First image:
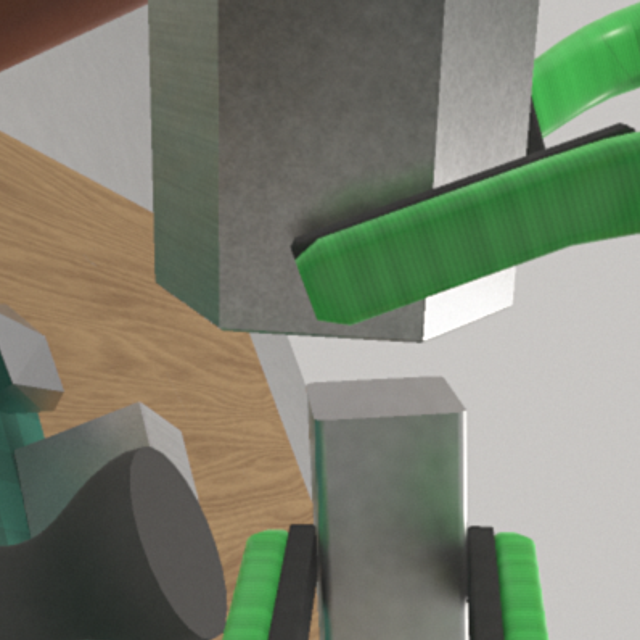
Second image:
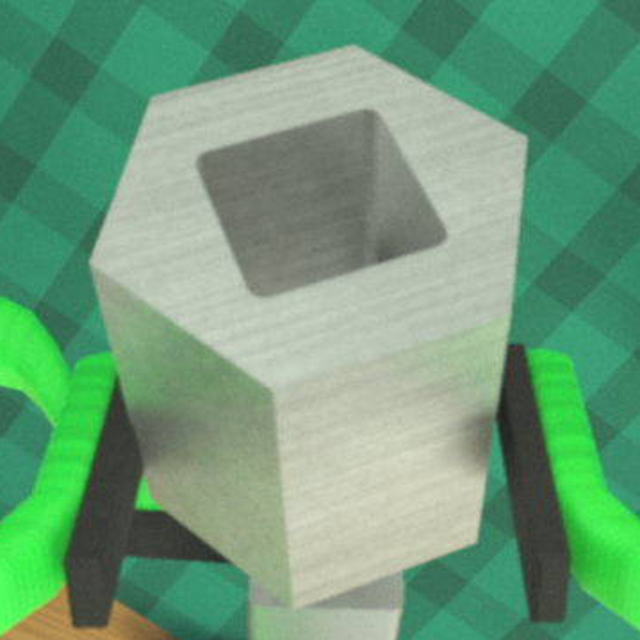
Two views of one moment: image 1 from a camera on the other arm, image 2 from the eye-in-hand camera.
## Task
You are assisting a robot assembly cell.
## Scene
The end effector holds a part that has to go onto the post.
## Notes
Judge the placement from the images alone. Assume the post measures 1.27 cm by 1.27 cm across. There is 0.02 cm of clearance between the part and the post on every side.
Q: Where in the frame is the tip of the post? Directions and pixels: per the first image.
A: (382, 396)

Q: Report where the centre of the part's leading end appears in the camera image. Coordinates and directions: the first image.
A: (334, 297)

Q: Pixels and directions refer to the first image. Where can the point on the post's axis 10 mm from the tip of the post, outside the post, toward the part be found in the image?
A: (379, 281)

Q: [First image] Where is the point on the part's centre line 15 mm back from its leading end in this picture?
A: (340, 110)

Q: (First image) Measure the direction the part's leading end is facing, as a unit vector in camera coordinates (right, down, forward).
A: [-0.07, 0.93, 0.36]

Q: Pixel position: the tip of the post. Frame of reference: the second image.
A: (327, 539)

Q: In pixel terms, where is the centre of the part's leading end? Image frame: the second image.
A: (327, 440)

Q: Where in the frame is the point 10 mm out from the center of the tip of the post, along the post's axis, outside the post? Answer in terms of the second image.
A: (334, 473)

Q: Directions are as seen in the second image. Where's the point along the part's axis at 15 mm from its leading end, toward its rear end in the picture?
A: (323, 332)

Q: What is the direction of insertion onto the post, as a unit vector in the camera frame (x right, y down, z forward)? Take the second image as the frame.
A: [-0.08, 0.70, 0.71]

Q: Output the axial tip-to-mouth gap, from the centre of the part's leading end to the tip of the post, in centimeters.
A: 0.90

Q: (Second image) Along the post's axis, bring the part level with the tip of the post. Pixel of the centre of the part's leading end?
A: (322, 500)

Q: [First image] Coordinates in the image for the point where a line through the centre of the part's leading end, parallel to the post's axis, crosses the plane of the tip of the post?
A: (339, 400)

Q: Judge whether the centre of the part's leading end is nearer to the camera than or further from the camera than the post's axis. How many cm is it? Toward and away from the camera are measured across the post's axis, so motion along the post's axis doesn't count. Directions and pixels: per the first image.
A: 0.09 cm nearer

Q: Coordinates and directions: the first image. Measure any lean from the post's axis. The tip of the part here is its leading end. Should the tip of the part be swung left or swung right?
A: It should be swung right.

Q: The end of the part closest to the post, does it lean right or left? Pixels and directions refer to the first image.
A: It leans left.

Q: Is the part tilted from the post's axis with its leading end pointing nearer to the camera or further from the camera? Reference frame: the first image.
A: further

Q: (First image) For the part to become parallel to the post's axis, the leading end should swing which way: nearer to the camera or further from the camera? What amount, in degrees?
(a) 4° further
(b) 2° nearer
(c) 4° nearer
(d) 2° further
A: c

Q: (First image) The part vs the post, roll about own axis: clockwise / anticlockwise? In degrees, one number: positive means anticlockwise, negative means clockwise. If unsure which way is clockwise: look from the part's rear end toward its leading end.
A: +21
